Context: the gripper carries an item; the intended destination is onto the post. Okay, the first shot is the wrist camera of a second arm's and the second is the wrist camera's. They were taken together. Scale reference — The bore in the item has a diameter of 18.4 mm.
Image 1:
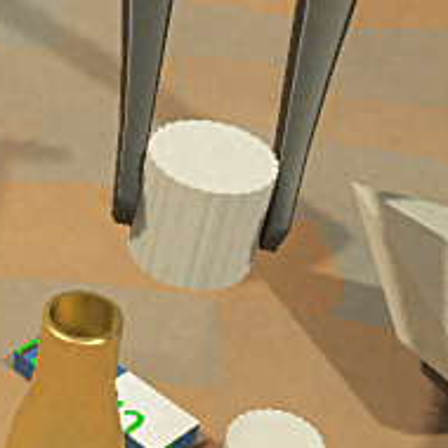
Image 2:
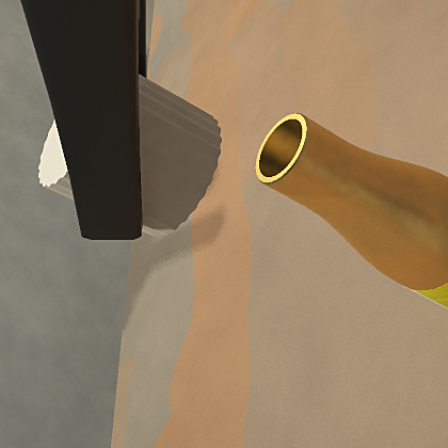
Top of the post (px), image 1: (83, 315)
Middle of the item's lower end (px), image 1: (188, 251)
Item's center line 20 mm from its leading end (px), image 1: (211, 163)
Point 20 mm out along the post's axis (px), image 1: (93, 236)
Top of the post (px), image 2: (280, 147)
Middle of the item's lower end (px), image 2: (179, 174)
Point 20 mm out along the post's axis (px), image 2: (202, 103)
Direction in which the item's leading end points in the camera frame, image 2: [0.80, 0.43, 0.42]
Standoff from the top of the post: 0.022 m
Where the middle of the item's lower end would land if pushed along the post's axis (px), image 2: (274, 223)
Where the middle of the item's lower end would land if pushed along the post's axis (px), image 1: (172, 339)
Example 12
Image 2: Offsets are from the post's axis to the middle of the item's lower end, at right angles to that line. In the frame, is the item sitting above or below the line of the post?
Below
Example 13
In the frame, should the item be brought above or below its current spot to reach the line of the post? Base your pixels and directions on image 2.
Above
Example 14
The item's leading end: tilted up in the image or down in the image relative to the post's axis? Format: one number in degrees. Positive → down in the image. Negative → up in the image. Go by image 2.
0
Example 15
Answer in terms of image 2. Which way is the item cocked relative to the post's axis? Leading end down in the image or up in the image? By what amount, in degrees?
0°
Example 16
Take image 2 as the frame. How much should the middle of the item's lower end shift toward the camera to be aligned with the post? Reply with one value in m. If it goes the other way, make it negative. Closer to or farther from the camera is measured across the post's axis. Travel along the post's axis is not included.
-0.013
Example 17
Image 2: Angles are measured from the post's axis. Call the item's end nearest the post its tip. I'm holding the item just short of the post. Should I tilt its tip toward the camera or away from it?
Toward the camera.
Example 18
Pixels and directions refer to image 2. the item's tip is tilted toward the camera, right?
no
